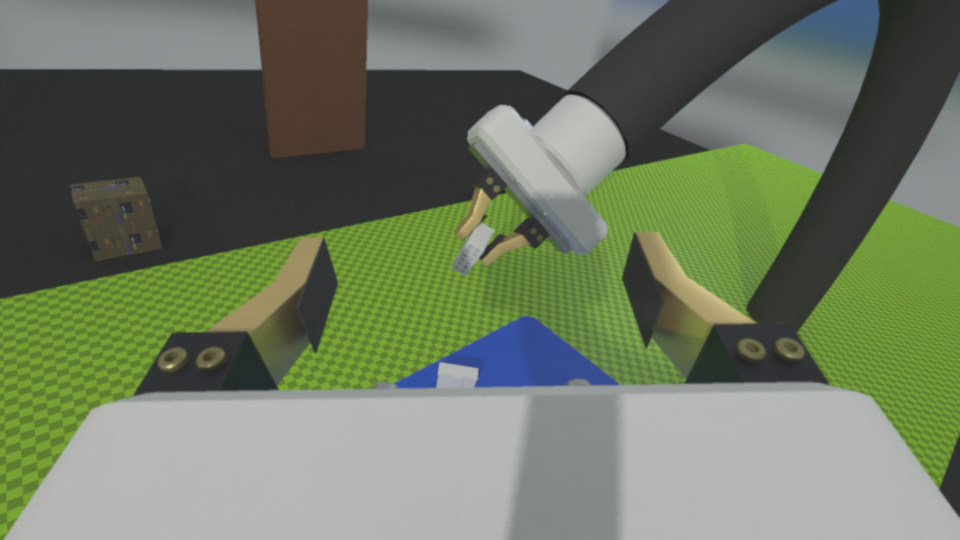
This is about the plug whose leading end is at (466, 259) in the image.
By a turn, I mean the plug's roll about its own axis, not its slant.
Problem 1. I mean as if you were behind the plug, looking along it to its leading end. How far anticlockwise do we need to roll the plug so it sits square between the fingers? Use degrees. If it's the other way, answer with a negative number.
18
